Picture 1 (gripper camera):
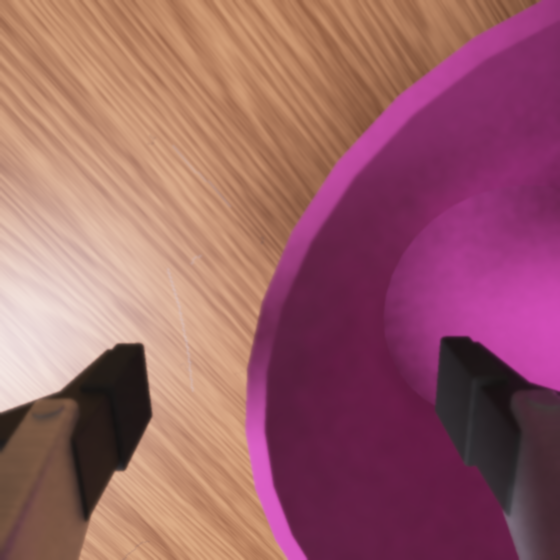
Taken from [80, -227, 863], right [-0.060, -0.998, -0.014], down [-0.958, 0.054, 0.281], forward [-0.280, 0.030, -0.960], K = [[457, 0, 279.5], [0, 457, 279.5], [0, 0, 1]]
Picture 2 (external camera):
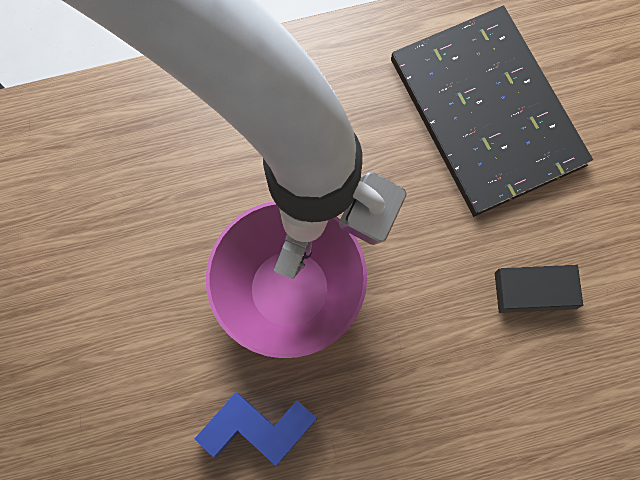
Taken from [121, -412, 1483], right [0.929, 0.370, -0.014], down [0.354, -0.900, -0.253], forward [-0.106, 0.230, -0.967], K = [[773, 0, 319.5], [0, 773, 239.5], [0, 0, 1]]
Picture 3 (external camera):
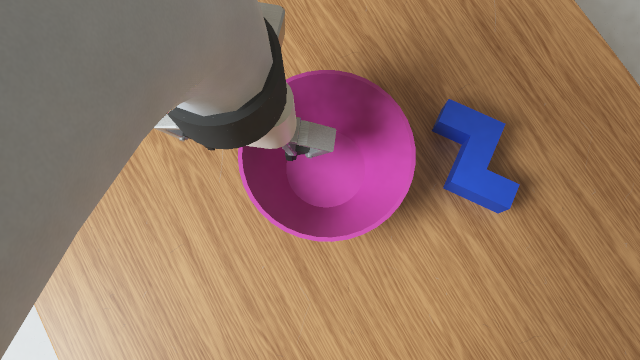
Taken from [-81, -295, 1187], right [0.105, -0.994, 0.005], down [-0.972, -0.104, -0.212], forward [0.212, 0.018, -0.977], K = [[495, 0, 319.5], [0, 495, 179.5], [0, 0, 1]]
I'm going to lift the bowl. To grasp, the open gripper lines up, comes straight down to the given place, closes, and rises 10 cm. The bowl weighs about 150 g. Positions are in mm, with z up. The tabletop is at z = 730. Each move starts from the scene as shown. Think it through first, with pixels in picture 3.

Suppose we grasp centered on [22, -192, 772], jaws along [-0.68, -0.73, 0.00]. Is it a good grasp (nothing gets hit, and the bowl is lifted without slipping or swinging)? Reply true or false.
Open fingertips: [190, 128] and [234, 180]
Their height above the table: 42 mm
Way in: a finger hits the bowl at [241, 171].
Answer: false

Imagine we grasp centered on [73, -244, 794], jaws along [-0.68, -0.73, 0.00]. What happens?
Open fingertips: [253, 69] and [300, 121]
Their height above the table: 64 mm
Way in: clear.
Between the pads: nothing. They close 4 mm short of it.
Answer: The fingers miss it, and close on air.
